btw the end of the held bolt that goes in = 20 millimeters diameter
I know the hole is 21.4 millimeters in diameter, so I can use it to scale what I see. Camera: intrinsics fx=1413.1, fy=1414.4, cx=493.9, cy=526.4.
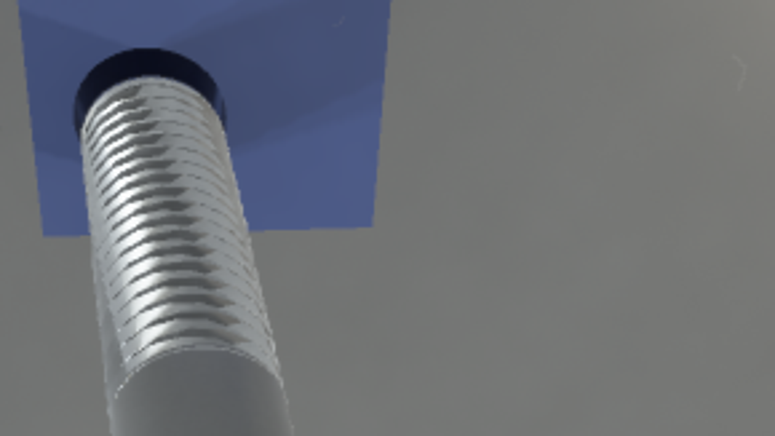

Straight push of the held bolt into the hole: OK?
Yes. It's lined up and straight, so slide it straight in.
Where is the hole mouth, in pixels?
(150, 118)
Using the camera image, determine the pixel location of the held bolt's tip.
(153, 137)
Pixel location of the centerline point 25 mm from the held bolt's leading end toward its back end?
(169, 237)
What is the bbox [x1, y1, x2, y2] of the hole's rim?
[73, 48, 225, 183]
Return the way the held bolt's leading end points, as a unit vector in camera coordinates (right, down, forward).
[-0.25, -0.70, 0.67]
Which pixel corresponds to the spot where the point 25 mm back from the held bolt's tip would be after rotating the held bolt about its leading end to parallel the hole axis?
(169, 238)
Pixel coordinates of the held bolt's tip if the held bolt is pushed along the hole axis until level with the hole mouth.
(150, 119)
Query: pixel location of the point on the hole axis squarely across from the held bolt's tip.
(153, 136)
